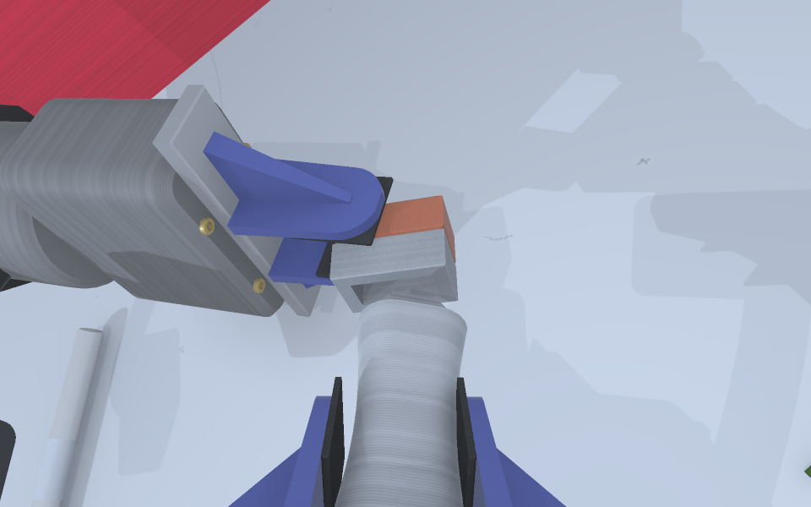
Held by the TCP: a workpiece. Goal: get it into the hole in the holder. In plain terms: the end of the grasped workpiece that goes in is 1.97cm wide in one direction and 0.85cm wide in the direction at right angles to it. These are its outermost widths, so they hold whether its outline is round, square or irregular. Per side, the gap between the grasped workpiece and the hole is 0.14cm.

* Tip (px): (413, 300)
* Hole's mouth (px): (395, 290)
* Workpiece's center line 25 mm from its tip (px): (408, 380)
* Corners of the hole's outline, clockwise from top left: (350, 285), (432, 275), (440, 295), (362, 305)
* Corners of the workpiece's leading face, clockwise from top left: (394, 290), (436, 298), (432, 309), (391, 302)
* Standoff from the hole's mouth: 3 mm
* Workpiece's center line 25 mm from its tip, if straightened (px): (414, 390)
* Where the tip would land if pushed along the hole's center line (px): (413, 289)

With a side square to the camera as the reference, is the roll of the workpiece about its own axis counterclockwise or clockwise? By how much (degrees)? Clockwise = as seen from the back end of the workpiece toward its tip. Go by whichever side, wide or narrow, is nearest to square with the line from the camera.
9° clockwise

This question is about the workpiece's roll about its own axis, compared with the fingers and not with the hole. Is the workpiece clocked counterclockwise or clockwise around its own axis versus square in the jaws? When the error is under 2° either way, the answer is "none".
Clockwise

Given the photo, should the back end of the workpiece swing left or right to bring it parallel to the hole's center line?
Right

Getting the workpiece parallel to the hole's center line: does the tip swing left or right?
Left

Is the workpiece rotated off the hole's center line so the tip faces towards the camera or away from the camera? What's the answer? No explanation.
Away

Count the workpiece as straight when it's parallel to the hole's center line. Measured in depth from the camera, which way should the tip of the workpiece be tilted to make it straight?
Toward the camera

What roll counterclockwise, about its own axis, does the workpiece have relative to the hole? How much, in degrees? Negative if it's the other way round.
-24

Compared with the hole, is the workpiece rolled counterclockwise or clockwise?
Clockwise

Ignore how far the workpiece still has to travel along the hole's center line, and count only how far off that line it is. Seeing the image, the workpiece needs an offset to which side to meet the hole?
The left

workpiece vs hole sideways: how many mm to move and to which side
5 mm, left
